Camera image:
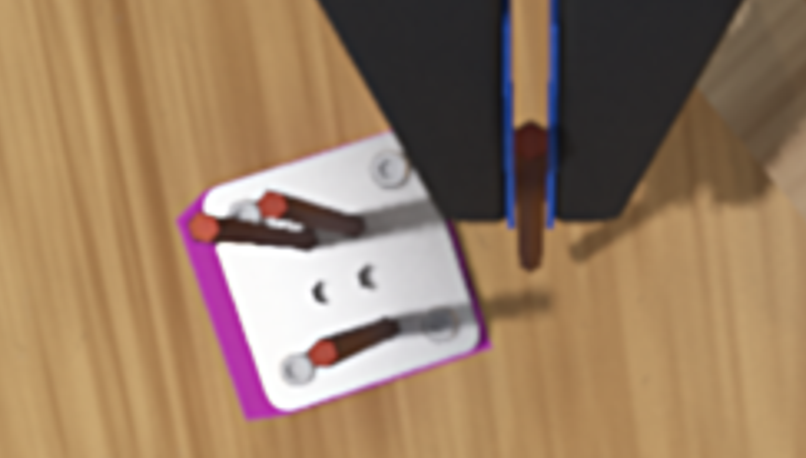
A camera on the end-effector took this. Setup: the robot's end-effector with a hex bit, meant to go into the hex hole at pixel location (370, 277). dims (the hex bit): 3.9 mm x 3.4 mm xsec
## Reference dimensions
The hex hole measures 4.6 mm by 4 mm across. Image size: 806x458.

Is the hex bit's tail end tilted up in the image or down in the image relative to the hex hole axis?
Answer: up
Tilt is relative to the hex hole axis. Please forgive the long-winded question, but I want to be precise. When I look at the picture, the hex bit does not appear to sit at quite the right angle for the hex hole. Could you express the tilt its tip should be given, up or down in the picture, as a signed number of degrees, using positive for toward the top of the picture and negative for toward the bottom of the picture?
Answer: +8°
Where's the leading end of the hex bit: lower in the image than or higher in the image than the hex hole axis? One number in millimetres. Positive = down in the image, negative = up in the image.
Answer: -2.5
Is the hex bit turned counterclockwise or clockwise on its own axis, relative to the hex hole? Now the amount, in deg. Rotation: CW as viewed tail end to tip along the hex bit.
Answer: Unclear from this view: somewhere between 43° clockwise and 11° clockwise. A closer look or another angle would help.
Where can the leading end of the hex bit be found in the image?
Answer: (530, 260)
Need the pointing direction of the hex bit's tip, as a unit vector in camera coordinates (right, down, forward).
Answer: [0.00, 0.02, 1.00]
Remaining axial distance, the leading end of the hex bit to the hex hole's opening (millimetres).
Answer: Can't tell exactly from nearly end-on: about 11 to 33 mm. A look from the side would settle it.
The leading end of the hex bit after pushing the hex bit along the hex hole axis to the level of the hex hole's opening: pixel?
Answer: (531, 261)
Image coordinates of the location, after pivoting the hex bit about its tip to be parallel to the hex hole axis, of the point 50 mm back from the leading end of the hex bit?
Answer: (529, 256)
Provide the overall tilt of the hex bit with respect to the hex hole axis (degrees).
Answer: 8°
